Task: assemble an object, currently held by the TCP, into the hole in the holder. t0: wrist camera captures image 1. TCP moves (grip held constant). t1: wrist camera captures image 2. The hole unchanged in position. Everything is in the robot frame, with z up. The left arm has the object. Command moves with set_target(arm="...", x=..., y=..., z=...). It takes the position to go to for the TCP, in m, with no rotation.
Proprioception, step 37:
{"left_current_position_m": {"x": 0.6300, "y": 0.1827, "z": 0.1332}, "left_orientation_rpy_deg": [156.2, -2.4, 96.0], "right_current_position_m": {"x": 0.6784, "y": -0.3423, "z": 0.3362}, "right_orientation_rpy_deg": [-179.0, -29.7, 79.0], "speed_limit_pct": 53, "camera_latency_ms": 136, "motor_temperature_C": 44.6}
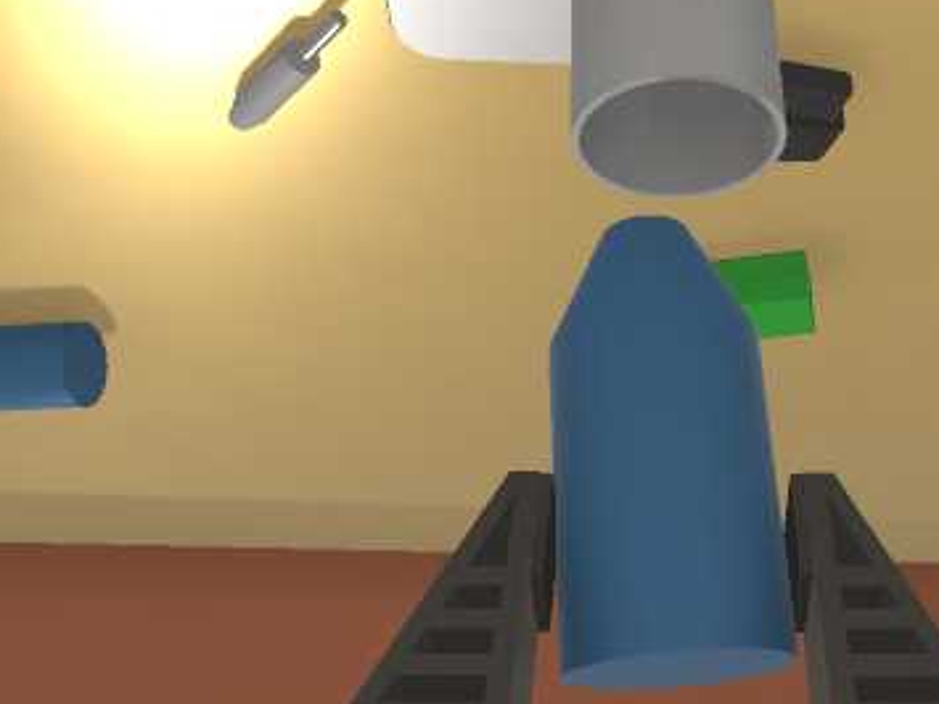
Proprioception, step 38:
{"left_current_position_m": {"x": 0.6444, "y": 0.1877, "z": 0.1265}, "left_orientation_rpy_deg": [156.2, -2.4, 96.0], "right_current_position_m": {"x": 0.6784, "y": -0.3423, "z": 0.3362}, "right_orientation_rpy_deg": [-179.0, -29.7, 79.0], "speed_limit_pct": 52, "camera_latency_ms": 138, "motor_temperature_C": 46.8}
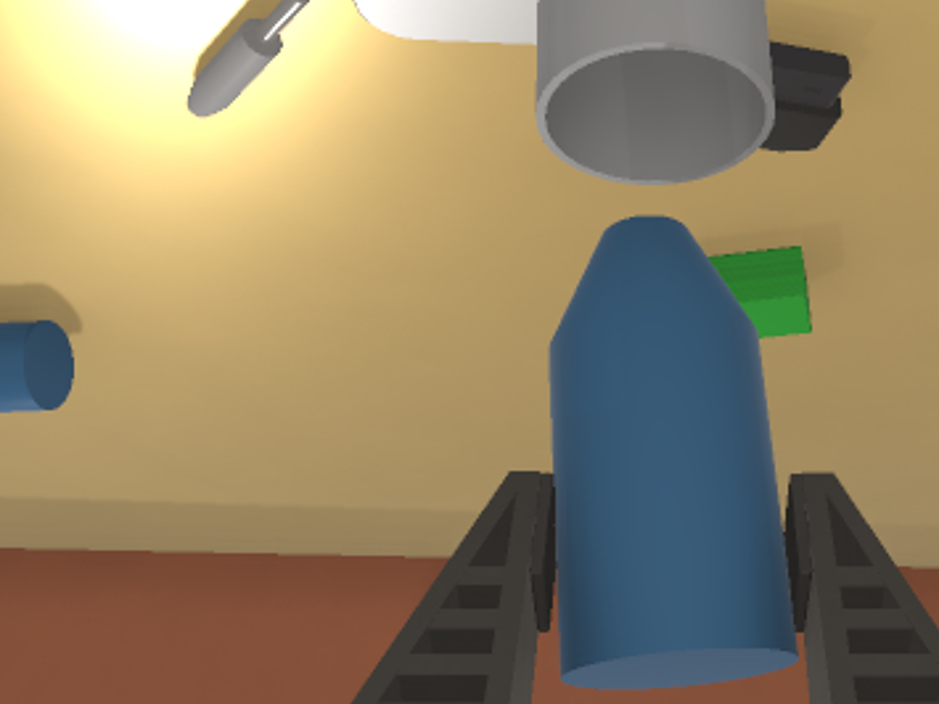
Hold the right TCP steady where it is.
set_target(arm="right", x=0.6784, y=-0.3423, z=0.3362)

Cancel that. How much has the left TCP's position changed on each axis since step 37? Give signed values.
{"x": 0.0144, "y": 0.0050, "z": -0.0067}

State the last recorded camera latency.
138 ms
